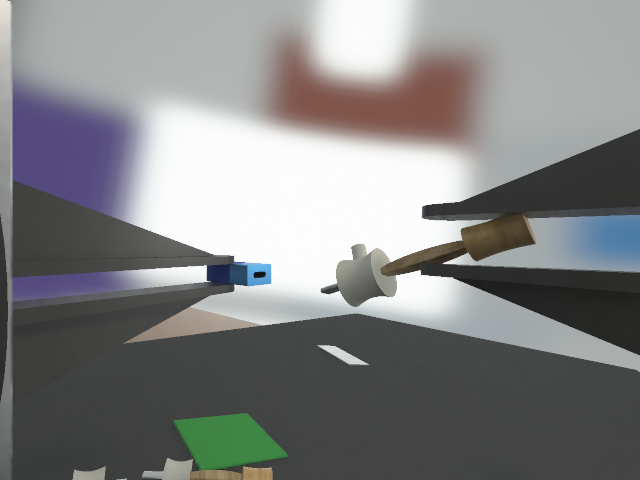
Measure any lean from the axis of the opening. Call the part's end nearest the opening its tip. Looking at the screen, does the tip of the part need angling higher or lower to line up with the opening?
Higher

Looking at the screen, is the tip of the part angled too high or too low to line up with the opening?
Too low

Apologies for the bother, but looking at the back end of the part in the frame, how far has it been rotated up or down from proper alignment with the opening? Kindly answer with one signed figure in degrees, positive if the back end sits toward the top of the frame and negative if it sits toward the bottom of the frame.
+20°

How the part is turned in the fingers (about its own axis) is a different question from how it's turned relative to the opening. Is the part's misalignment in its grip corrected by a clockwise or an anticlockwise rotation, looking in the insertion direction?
Anticlockwise

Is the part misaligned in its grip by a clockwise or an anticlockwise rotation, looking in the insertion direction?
Clockwise

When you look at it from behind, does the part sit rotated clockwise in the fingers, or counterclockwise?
clockwise

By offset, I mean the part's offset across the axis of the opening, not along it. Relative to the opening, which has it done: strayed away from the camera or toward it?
away

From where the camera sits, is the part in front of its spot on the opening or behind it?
behind

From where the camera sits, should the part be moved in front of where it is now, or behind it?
in front

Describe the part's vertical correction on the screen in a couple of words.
Move it up

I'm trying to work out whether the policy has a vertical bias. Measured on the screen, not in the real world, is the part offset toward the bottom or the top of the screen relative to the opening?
Bottom

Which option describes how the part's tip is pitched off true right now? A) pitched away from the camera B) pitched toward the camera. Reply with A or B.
B

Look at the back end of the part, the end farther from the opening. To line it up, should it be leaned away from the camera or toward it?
Toward it

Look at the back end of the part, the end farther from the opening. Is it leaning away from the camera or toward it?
Away

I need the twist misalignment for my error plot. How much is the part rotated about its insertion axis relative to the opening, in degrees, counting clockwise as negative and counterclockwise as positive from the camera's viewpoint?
-12°

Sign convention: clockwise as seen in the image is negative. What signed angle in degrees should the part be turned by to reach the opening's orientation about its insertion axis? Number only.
12

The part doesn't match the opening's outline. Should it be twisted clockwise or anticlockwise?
anticlockwise
